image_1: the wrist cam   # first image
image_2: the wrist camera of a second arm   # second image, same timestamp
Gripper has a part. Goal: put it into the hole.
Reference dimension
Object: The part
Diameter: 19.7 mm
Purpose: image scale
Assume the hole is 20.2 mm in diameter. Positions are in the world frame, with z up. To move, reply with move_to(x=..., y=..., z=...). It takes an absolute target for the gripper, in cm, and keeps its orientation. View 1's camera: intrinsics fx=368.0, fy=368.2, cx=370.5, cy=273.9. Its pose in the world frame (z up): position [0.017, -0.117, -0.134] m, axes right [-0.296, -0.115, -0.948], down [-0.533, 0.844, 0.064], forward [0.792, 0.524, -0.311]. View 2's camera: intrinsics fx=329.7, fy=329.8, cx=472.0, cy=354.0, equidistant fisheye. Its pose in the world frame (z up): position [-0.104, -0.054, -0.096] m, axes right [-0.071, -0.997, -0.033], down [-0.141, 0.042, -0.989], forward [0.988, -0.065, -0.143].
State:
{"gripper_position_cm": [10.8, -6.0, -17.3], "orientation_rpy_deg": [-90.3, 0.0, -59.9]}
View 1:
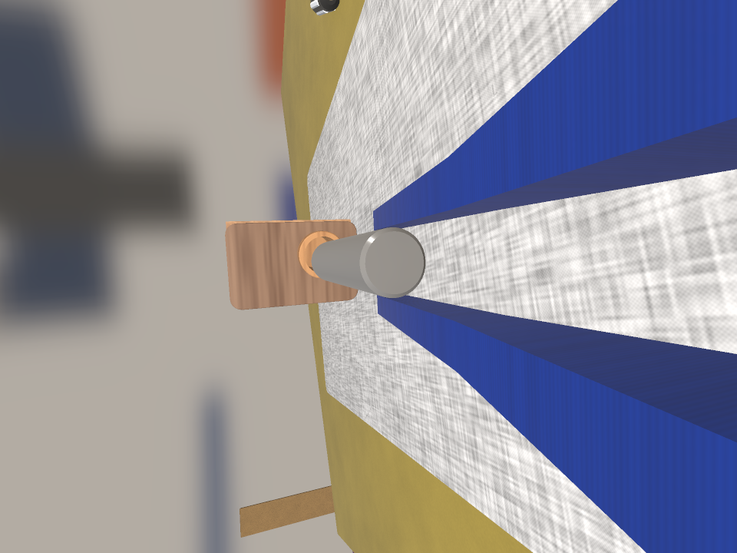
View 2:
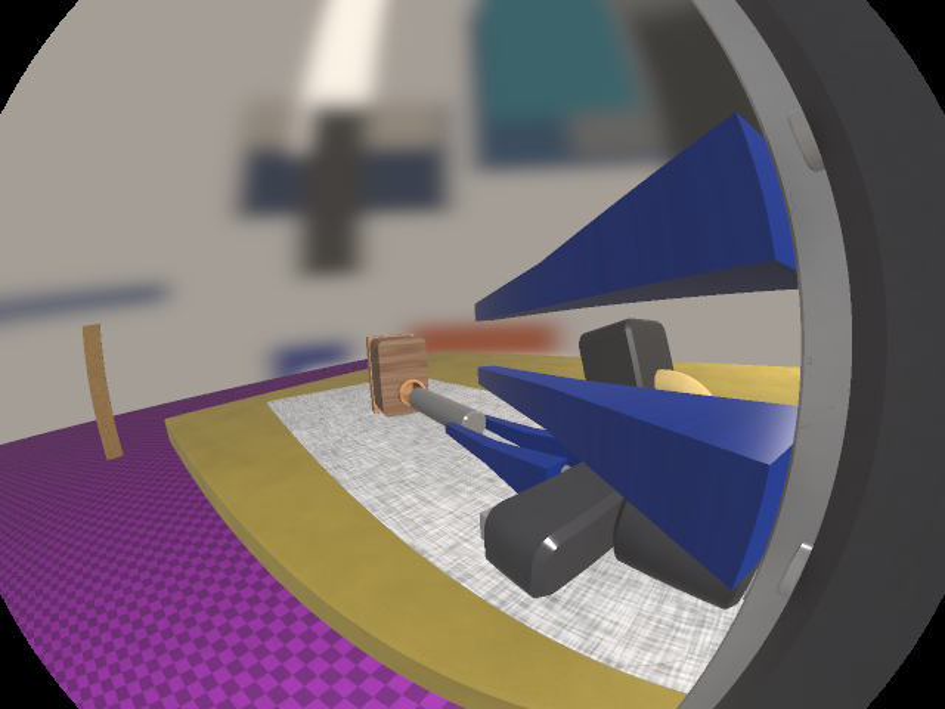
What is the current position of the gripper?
[10.8, -6.0, -17.3]

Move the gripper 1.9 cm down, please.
move_to(x=10.8, y=-6.0, z=-19.2)
